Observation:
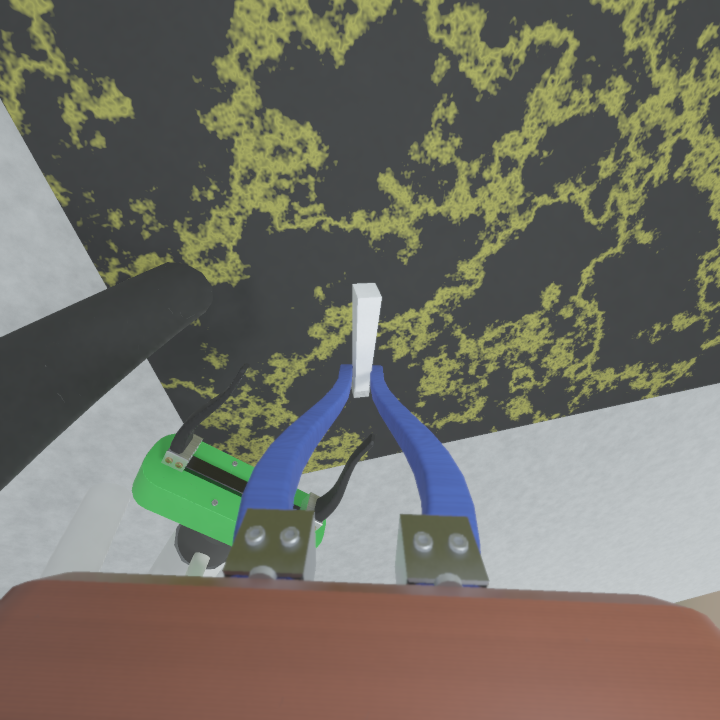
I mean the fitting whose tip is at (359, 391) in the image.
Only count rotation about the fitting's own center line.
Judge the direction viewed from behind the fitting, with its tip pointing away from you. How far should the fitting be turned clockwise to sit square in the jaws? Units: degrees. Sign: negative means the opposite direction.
12
